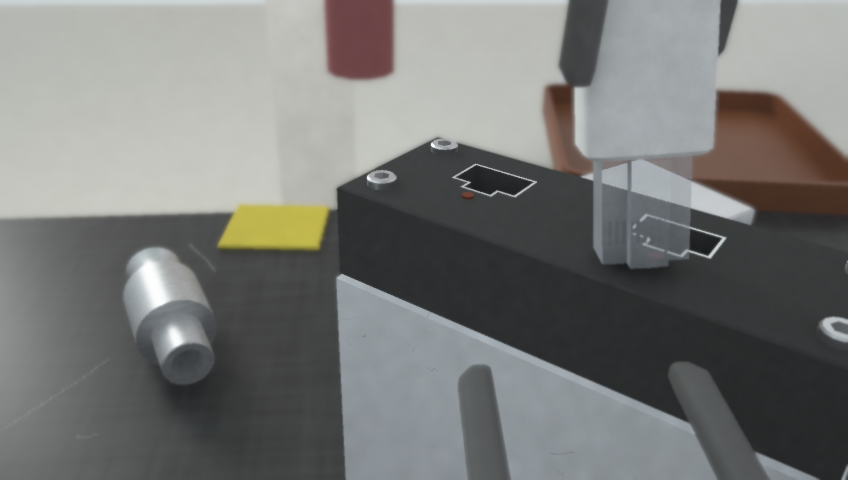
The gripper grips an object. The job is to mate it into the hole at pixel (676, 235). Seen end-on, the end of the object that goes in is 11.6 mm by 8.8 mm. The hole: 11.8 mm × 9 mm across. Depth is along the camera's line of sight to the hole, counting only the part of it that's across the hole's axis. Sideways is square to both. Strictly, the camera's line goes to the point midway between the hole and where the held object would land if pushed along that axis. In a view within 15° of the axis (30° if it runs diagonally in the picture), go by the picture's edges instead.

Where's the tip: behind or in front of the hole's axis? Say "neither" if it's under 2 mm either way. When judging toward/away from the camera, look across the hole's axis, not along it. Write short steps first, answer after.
Tip at (639, 254), hole at (676, 235)
Gap along the axis ≈ 1.6 mm
Pushed straight in, it lands at (637, 264)
Its miss has a component of 35.9 px toward the viewer
Scale that way ≈ 3.24 px/mm
Offset = 35.9 / 3.24 = 11.1 mm
Answer: In front

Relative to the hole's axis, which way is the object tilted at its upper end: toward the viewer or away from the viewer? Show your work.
If it were straight, the object would be seen about 61° from end-on
It's seen about 69° from end-on
Its upper end leans 69 - 61 = 8° away from the viewer, so its tip points toward the viewer
Answer: Away

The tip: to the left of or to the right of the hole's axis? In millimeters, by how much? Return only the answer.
Left, 4.5 mm

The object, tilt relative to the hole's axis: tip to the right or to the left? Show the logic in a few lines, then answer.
Tip at (639, 254)
30 mm back along its center line: (642, 33)
If it were straight, that would be at (679, 40)
The difference has a component of 38.6 px to the left
At about 8.37 px/mm, that's 38.6 / 8.37 = 4.6 mm
Its upper end leans asin(4.6 / 30) = 9° that way, so its tip points to the right
Answer: Right

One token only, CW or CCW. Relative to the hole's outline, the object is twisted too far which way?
CCW

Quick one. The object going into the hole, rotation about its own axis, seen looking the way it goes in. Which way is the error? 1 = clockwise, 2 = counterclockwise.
2
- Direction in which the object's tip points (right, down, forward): [0.08, 0.94, 0.32]
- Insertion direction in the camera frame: [-0.02, 0.87, 0.49]
